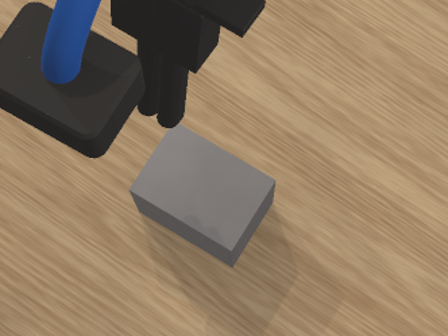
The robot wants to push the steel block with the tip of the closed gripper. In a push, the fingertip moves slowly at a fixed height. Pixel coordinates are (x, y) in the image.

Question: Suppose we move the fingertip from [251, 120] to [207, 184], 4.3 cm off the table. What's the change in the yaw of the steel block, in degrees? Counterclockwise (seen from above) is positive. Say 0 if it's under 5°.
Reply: 0
